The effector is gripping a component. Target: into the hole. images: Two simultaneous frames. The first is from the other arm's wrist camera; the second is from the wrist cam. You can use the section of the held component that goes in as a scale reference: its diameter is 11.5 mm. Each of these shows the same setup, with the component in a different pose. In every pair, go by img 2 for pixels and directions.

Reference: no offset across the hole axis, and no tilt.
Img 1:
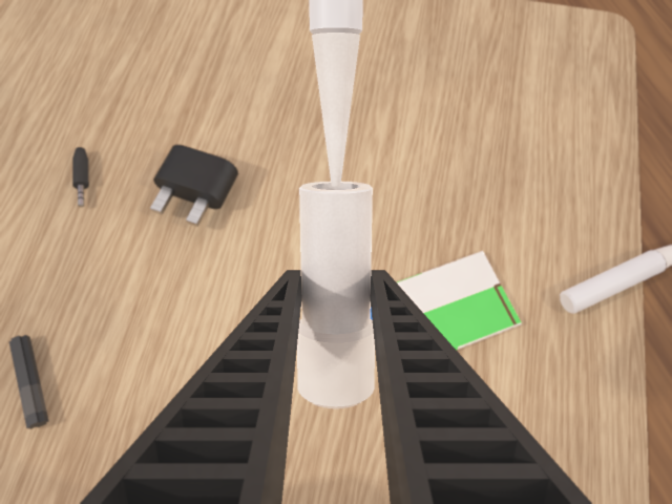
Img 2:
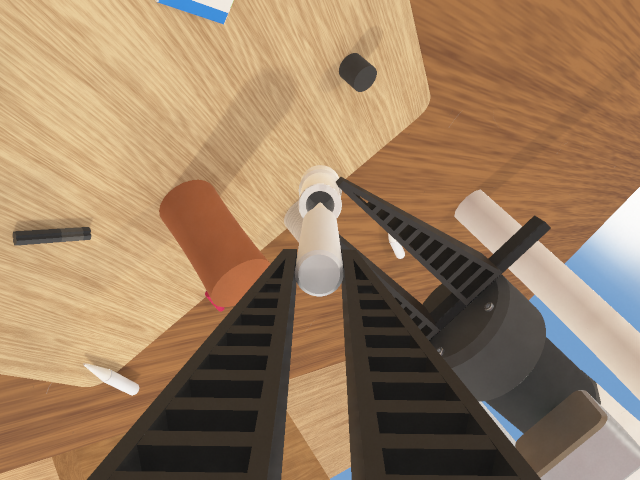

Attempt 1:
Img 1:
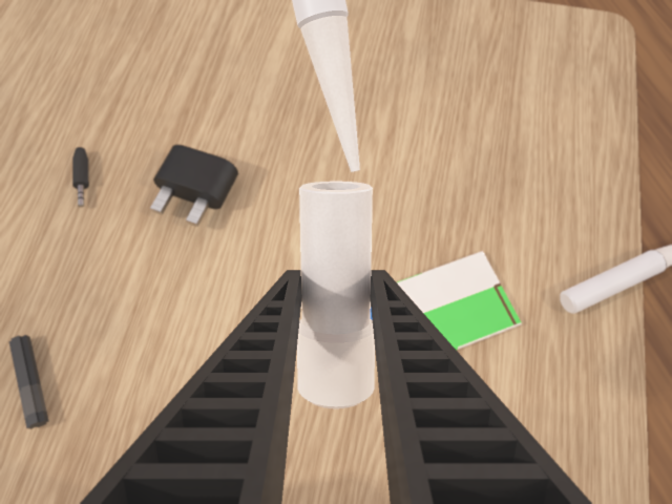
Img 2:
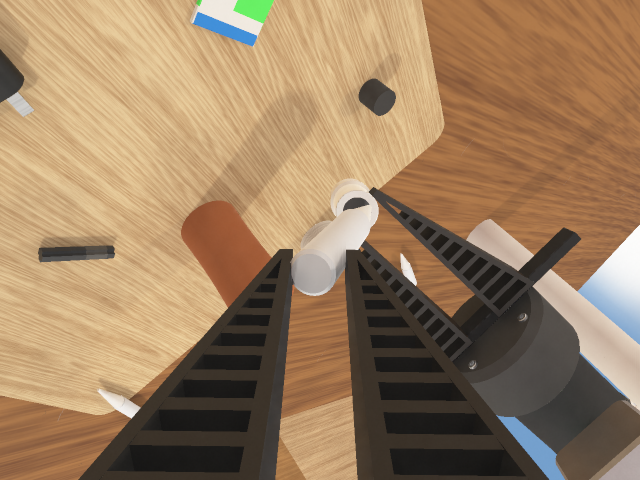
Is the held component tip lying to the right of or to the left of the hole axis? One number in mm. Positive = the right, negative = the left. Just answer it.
5
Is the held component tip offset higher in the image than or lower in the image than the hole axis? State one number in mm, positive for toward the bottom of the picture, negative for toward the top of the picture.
-2
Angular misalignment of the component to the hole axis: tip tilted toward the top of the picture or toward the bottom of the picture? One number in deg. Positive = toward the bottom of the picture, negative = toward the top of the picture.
-3.9
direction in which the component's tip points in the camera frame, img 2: [0.25, -0.24, 0.94]
